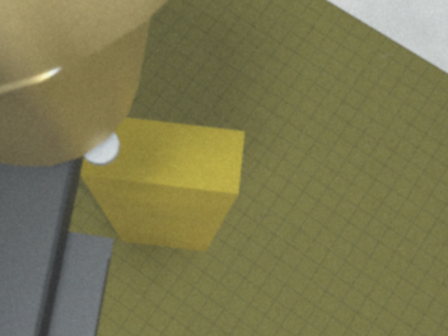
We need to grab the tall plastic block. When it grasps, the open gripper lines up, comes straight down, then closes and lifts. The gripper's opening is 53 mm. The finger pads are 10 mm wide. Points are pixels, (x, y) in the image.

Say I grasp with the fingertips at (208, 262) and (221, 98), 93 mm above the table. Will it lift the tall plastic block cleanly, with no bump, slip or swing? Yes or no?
Yes
